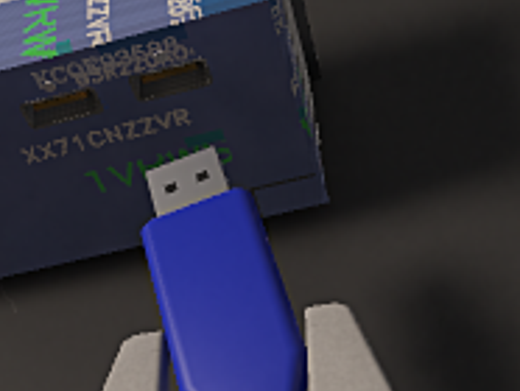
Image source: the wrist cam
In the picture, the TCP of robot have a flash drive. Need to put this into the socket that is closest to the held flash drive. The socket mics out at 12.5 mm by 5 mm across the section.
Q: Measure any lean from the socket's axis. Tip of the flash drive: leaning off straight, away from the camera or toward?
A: Away
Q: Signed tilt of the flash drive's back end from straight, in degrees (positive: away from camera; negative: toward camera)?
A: -2°
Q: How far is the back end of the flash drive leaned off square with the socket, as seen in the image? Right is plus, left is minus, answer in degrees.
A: 9°
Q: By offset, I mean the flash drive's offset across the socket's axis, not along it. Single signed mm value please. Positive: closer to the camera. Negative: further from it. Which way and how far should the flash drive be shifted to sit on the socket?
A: 4
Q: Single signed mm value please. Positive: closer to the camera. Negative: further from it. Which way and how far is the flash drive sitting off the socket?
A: -4
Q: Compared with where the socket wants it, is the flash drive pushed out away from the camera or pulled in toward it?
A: Pushed out
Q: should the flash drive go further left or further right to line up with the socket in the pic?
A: further left
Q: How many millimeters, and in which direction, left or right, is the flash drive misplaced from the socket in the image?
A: 1 mm, right
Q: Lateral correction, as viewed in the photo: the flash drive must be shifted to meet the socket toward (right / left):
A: Left
